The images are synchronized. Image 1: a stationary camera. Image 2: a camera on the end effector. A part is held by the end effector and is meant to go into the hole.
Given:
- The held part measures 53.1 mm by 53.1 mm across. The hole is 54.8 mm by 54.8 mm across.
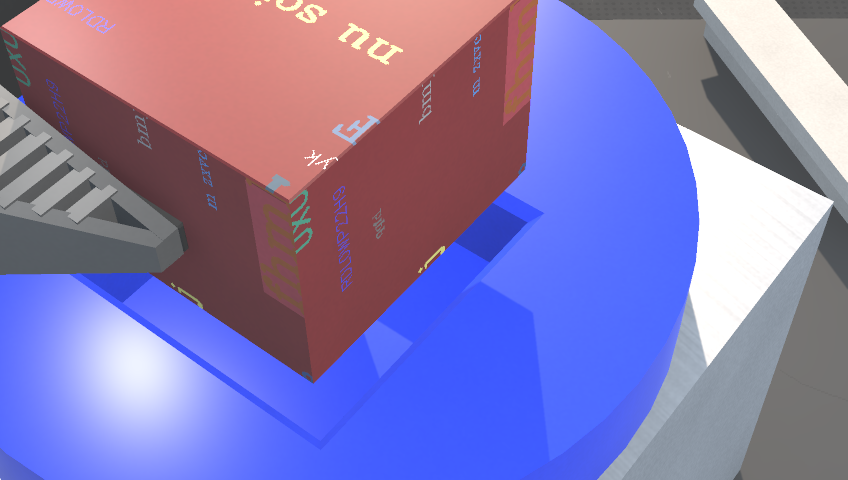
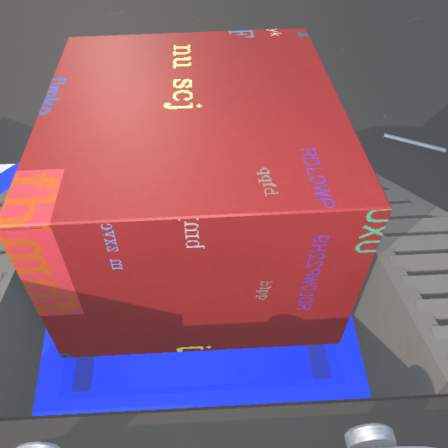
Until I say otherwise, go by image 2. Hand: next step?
It's lined up and straight, so guide it straight in.

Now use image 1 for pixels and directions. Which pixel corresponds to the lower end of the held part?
(297, 192)

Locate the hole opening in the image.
(302, 238)

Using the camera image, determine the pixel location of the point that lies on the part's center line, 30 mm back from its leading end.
(279, 53)

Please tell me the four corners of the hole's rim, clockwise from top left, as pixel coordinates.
(71, 261), (289, 81), (528, 214), (319, 434)

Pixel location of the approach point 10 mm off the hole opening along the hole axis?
(297, 198)

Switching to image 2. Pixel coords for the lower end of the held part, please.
(196, 238)

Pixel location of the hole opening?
(197, 266)

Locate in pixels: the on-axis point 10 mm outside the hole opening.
(196, 242)

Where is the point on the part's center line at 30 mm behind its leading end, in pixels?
(192, 141)

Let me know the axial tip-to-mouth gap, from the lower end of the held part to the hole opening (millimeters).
11.5 mm

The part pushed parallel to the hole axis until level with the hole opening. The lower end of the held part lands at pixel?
(197, 266)

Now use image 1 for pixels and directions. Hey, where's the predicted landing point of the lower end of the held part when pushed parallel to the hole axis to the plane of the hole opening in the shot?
(303, 238)

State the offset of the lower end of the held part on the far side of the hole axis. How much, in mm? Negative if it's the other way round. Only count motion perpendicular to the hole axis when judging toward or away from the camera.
-0.1
